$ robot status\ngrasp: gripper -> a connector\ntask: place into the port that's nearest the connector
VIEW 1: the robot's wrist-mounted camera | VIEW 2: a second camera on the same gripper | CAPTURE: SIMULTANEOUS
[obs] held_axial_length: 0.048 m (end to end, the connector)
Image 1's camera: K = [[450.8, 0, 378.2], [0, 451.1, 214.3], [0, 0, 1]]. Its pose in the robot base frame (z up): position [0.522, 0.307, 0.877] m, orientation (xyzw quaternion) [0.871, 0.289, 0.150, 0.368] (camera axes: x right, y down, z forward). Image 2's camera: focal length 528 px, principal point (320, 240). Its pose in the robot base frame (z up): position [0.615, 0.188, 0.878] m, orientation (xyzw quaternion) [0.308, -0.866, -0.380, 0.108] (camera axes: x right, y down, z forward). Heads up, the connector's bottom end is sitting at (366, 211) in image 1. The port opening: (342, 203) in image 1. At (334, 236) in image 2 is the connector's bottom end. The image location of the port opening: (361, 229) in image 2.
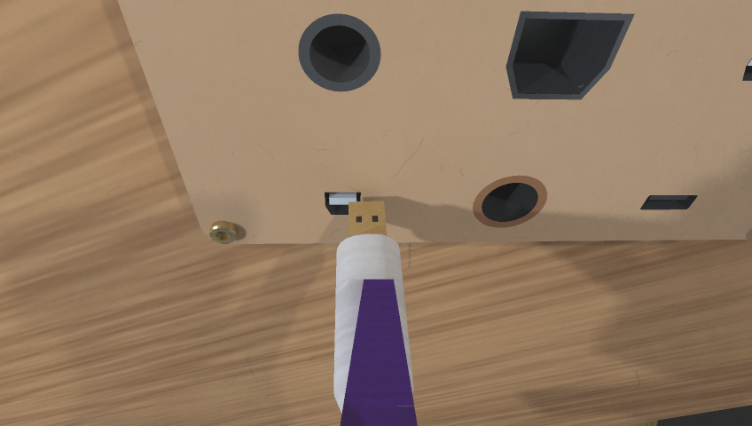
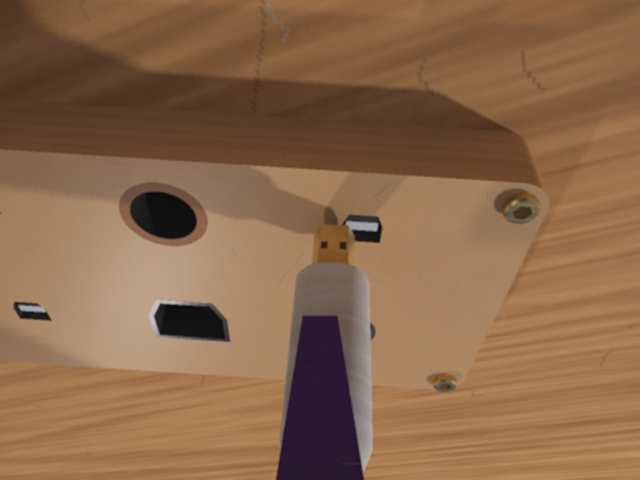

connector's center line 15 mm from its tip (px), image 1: (368, 263)
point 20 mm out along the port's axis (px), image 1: (342, 272)
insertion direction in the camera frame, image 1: [-0.05, -0.73, 0.68]
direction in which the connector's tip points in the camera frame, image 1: [-0.05, -0.73, 0.68]
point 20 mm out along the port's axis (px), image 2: (362, 309)
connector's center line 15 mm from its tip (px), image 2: (331, 297)
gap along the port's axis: 2.7 mm
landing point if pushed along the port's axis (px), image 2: (334, 227)
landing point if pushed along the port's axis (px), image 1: (366, 203)
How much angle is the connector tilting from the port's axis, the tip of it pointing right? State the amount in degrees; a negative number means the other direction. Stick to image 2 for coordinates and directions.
0.0
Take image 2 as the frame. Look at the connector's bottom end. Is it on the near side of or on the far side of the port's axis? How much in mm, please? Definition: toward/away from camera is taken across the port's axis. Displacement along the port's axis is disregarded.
near side, 0.4 mm
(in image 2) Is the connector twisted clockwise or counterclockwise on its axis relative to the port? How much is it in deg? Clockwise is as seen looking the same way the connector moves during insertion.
counterclockwise, 2.5°
